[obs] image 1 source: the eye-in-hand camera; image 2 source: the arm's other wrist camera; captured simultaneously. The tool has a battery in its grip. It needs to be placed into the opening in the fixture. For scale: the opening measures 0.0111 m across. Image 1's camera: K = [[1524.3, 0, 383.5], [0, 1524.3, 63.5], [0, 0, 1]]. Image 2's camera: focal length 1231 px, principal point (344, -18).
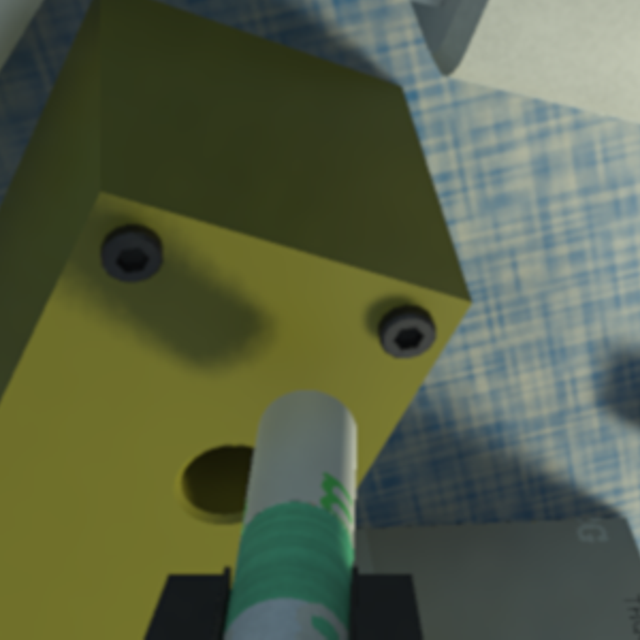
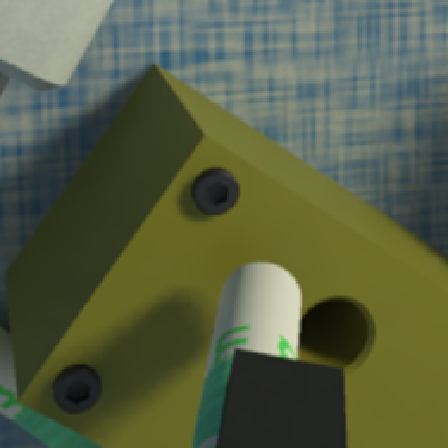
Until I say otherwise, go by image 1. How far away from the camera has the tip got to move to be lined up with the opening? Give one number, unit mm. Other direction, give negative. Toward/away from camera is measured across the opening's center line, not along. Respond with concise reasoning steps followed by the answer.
Image 1: tip at (307, 433), opening at (229, 485)
Image 2: tip at (261, 296), opening at (333, 338)
Let g be the gap along the axis, d the offset away from image 1's camera, and s the offset to the right in image 1
s ≈ 9.1 mm
In image 1 it looks -4.2 mm out along the axis: 0.72 g + 0.69 d - 0.02 s = -4.2
In image 2 it looks -4.7 mm across the axis (right is positive): 0.78 d + 0.63 s = -4.7
Solving: g = 7.2 mm, d = -13.4 mm
Final answer: 13.4
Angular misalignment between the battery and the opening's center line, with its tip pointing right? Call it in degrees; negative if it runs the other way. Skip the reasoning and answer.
8
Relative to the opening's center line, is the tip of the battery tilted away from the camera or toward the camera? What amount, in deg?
Away, 16°
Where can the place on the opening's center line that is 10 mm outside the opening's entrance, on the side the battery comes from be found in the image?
(236, 553)
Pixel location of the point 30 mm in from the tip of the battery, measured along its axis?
(290, 602)
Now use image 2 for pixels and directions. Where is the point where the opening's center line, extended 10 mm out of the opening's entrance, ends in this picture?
(354, 369)
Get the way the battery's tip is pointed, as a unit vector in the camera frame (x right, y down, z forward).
[0.00, -0.26, 0.97]
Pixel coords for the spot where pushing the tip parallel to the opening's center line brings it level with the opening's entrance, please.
(248, 276)
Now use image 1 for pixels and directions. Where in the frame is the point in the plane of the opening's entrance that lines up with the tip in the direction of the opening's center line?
(299, 385)
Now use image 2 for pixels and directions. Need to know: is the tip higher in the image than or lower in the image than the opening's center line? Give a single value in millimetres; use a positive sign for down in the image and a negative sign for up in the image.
-10.8
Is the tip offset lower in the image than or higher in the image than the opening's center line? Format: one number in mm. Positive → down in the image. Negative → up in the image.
-10.8
